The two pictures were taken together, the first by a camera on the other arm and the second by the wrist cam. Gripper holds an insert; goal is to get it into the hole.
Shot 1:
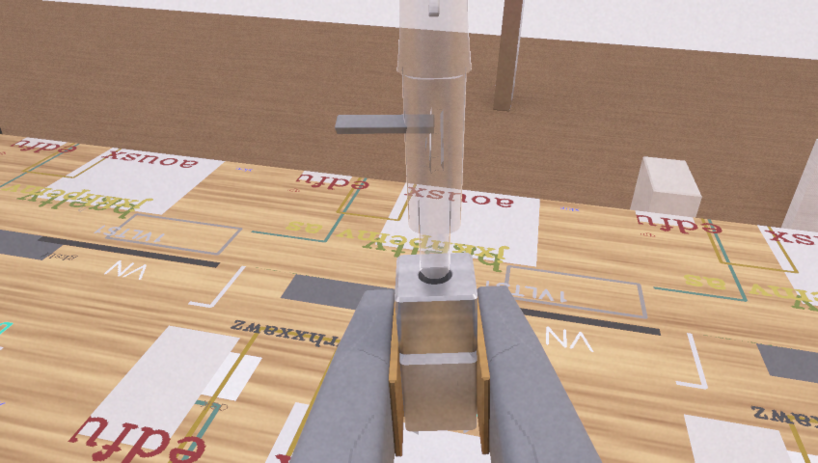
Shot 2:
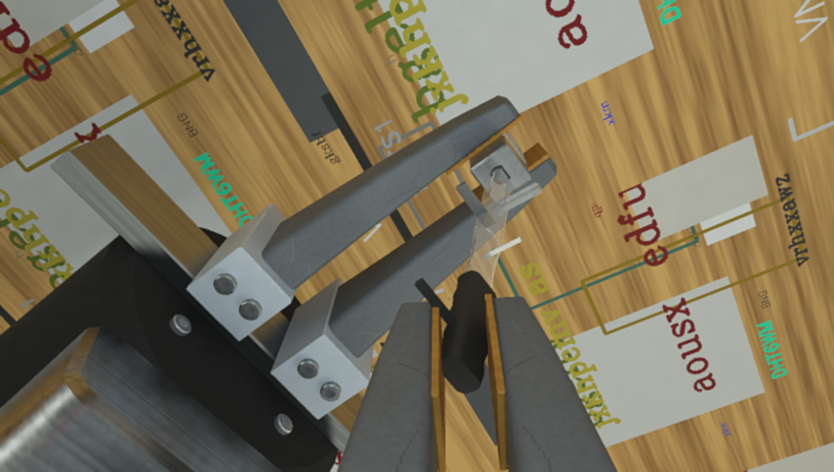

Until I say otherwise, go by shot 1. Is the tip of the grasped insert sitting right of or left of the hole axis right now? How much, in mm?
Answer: 0 mm
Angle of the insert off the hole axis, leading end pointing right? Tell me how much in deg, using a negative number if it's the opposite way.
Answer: -1
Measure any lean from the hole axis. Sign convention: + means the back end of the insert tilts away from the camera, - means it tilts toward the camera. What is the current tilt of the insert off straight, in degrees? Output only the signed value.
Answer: -12
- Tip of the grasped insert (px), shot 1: (434, 268)
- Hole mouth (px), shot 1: (435, 273)
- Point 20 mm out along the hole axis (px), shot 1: (429, 116)
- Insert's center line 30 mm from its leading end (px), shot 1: (433, 29)
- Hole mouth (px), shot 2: (500, 174)
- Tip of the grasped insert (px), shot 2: (501, 175)
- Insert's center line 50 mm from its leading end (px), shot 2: (468, 329)
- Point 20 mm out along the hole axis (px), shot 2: (507, 209)
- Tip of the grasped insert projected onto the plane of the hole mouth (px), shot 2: (500, 174)
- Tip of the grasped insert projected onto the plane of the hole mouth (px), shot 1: (434, 273)
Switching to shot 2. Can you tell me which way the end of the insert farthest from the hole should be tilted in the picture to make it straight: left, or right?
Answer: Right
